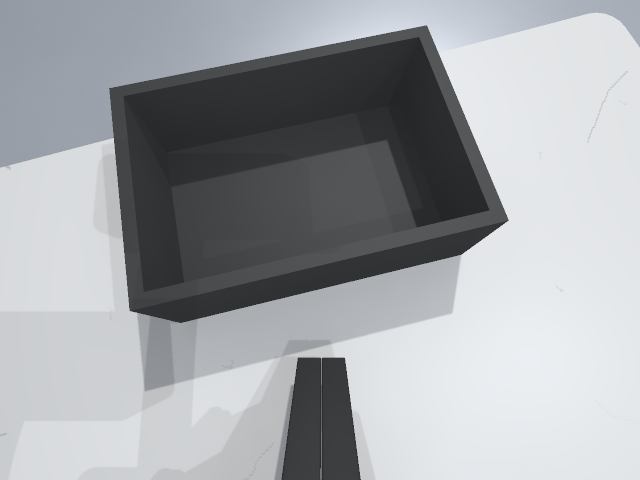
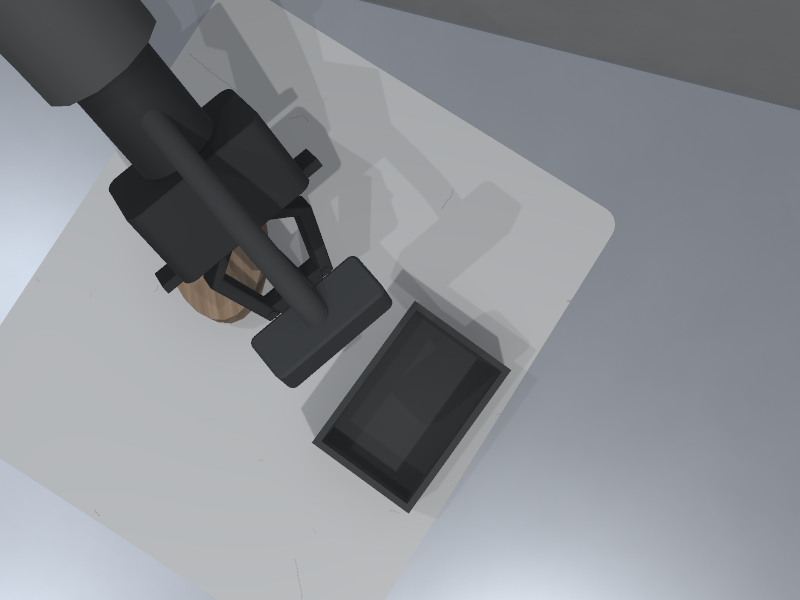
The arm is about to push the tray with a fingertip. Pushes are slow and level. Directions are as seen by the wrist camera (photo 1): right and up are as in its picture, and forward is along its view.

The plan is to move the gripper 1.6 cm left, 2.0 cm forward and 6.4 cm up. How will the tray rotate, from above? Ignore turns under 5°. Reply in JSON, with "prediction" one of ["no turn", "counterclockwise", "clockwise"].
{"prediction": "clockwise"}

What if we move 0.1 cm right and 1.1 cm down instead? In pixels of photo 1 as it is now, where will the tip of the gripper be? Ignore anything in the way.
(325, 407)
